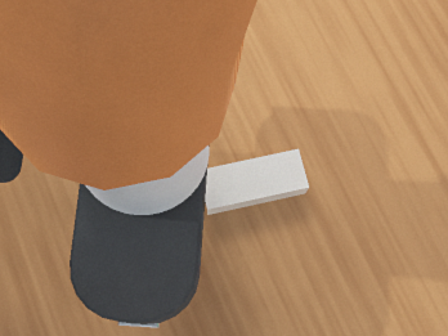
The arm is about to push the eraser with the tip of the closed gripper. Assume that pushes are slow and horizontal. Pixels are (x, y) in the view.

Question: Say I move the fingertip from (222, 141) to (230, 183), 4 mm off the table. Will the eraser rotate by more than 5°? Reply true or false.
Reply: true
